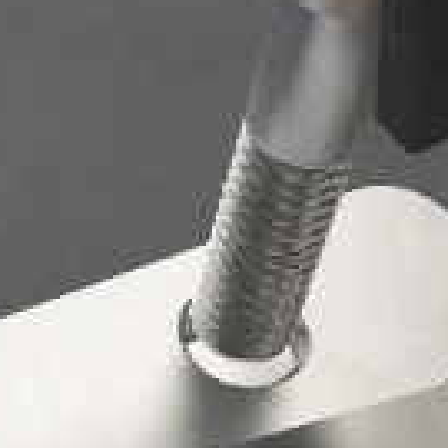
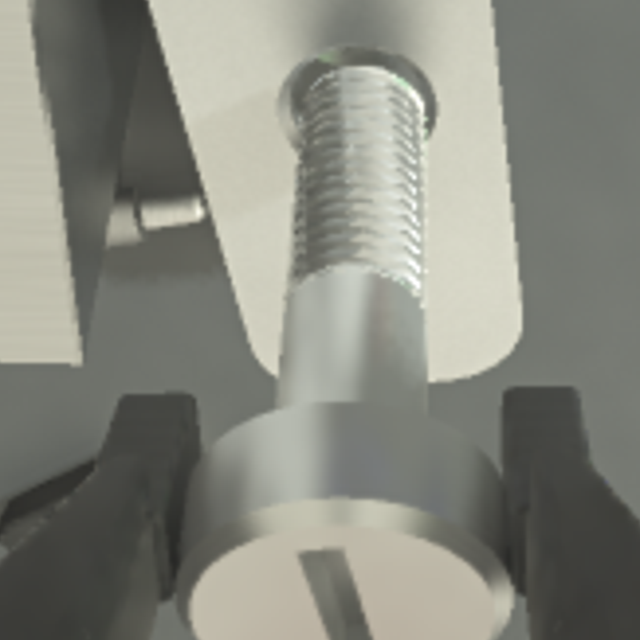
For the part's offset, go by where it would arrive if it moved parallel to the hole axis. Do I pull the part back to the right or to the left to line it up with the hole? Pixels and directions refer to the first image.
right
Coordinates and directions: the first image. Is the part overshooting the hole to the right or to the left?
left
